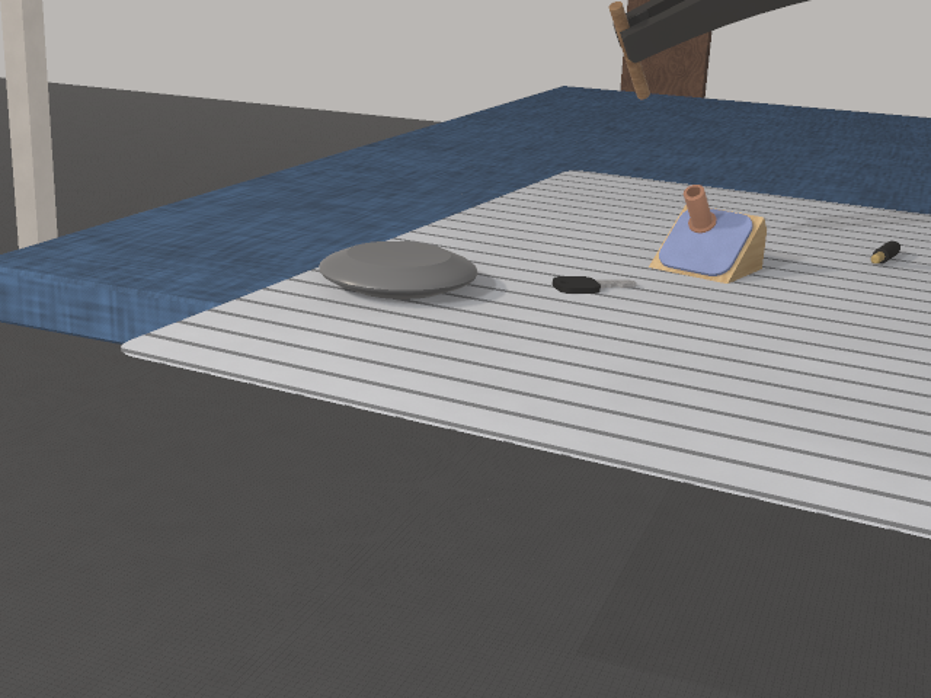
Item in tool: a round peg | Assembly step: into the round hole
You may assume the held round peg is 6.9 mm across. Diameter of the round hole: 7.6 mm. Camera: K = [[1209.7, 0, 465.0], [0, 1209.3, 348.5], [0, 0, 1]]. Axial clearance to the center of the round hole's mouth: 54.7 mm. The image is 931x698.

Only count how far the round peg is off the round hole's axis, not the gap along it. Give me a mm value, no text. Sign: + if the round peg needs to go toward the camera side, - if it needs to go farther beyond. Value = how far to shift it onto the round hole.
23.5

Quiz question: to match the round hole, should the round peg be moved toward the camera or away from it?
Toward it

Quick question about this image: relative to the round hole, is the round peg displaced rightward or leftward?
It's displaced leftward.

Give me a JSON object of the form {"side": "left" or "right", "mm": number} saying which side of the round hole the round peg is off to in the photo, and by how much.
{"side": "left", "mm": 10.7}

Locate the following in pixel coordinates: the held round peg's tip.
(643, 94)

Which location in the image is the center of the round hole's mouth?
(693, 191)

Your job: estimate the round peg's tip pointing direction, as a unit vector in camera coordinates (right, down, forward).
[0.34, 0.62, 0.71]

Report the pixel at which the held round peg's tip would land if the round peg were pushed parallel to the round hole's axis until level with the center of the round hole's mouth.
(666, 169)
